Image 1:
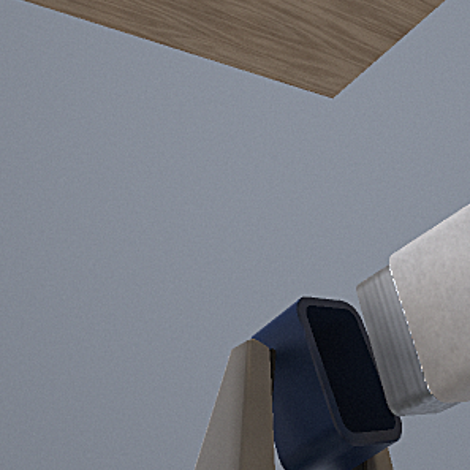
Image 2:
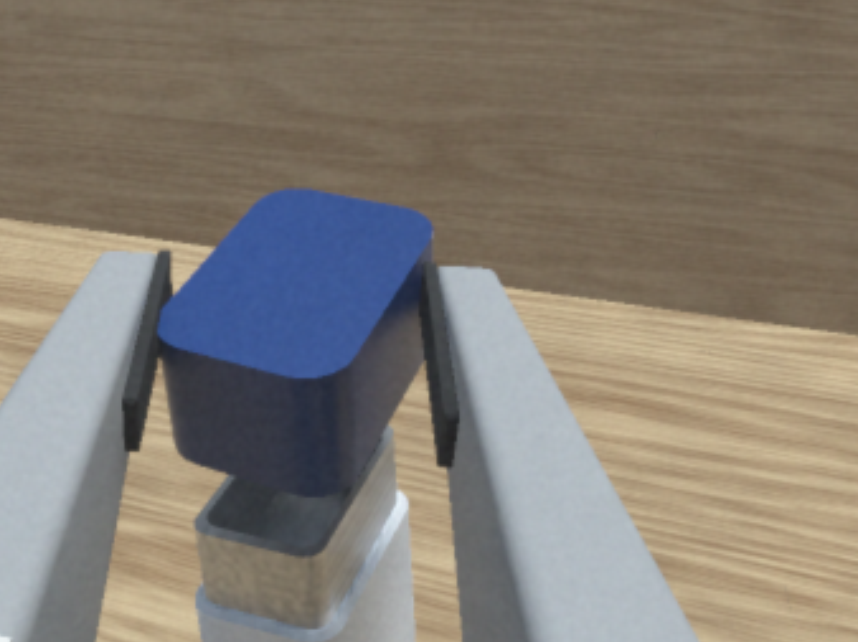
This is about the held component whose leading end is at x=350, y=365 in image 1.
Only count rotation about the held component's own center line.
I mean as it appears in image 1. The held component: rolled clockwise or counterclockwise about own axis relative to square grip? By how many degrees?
23° counterclockwise
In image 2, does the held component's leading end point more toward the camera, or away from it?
away
